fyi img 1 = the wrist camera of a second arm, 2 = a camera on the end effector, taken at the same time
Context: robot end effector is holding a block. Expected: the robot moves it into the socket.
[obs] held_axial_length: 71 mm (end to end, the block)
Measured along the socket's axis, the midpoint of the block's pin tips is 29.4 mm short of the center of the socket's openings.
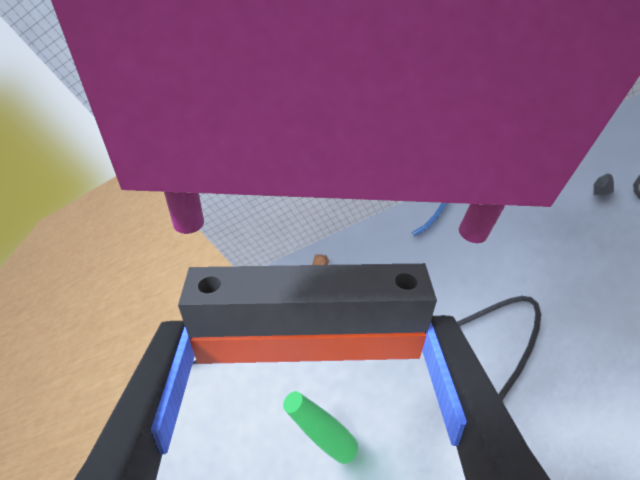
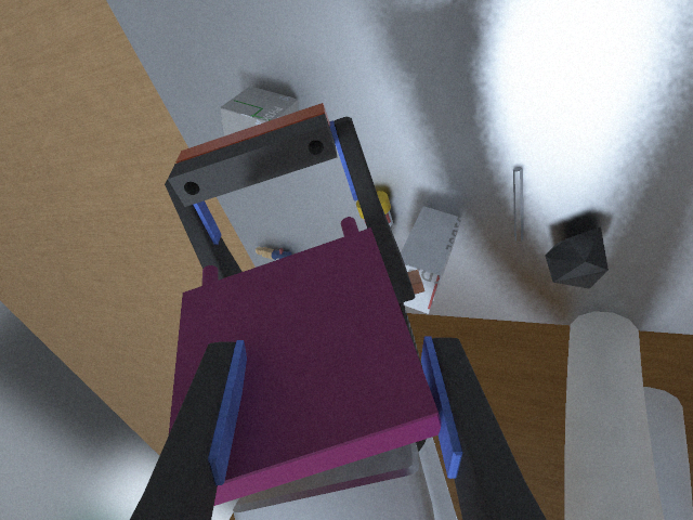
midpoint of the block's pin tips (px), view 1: [333, 230]
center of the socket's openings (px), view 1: [308, 283]
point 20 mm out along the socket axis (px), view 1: [307, 217]
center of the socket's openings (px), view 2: [252, 168]
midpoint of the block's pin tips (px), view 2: [278, 245]
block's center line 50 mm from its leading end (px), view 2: [295, 381]
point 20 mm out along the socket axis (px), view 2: [248, 196]
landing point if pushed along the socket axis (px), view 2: [280, 200]
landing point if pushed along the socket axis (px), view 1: [329, 335]
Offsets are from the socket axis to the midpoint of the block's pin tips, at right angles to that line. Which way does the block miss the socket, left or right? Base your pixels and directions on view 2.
right
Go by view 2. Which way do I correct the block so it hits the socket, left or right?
left
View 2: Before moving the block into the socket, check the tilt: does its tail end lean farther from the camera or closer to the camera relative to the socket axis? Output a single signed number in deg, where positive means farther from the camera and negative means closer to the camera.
+4.7
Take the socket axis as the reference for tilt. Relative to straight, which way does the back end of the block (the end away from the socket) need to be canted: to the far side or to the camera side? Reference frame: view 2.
Camera side
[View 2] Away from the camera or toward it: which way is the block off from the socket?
away
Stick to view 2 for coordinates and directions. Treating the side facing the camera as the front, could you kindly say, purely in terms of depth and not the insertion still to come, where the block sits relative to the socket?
Behind it
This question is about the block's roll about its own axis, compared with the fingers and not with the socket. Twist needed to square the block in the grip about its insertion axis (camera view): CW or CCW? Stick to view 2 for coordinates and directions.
CW
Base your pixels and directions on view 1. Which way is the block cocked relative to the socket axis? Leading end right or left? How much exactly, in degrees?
left, 3.9 deg
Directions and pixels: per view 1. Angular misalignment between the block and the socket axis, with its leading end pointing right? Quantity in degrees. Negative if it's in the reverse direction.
-3.9
